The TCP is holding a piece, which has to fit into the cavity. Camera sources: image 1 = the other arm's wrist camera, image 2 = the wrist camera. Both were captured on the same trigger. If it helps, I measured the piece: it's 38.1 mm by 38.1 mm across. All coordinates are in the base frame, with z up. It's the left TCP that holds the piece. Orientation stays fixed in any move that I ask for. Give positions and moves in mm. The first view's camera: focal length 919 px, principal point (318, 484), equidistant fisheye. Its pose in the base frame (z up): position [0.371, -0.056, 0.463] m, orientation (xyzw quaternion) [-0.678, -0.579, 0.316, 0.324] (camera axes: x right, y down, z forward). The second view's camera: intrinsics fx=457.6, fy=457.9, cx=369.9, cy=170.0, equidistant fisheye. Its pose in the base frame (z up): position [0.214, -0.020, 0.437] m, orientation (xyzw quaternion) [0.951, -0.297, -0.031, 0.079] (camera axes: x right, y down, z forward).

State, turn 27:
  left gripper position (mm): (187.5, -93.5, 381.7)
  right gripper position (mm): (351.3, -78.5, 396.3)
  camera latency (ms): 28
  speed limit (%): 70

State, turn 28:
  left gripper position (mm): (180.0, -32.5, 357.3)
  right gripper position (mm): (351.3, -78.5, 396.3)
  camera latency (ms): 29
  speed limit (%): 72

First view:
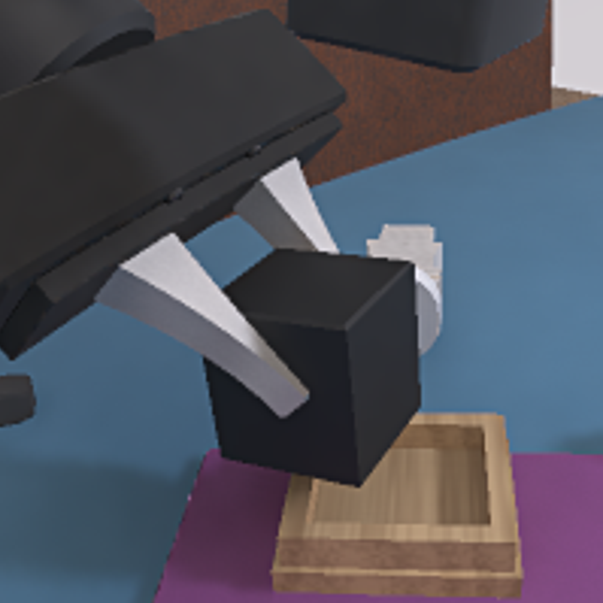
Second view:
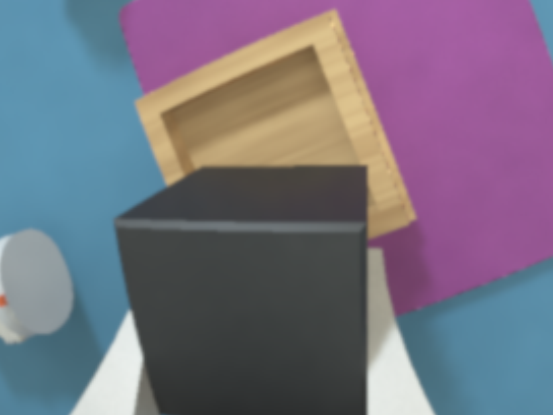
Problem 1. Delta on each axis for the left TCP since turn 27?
(-7.5, 61.0, -24.4)
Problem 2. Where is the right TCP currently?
(351.3, -78.5, 396.3)
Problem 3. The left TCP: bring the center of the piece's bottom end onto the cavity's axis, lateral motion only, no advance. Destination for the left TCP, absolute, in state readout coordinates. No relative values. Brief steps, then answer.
Now at (180.0, -32.5, 357.3)
Move by (4.3, 19.1, 0.0)
x: 180.0 + 4.3 = 184.3
y: -32.5 + 19.1 = -13.4
z: 357.3 + 0.0 = 357.3
Answer: (184.3, -13.4, 357.3)
